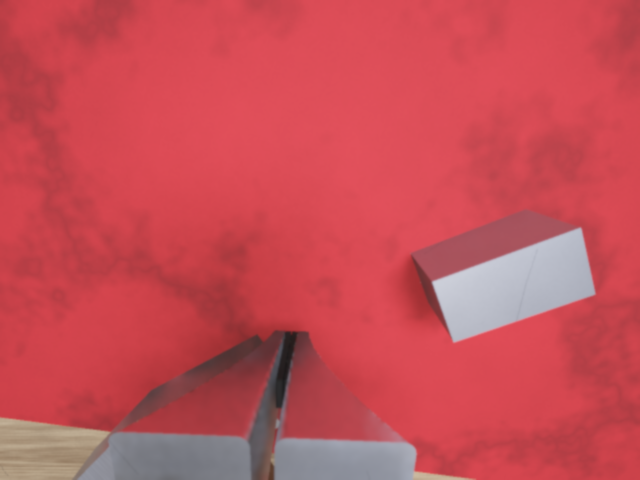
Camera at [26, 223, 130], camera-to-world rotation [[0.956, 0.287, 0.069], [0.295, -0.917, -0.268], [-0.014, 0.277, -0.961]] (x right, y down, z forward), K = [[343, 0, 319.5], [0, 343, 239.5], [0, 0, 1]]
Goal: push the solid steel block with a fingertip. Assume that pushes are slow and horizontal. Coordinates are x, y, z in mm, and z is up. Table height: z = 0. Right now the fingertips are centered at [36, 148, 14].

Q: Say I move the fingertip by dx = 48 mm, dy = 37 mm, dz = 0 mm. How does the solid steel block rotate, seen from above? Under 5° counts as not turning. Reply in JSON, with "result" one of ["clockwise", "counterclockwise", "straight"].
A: {"result": "straight"}

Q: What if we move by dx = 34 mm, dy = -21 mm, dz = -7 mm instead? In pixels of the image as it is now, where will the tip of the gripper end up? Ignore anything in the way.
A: [357, 394]

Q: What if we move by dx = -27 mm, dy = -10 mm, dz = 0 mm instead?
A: [218, 344]

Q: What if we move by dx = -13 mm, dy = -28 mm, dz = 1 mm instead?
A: [242, 393]

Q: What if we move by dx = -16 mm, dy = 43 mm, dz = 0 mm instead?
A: [280, 226]
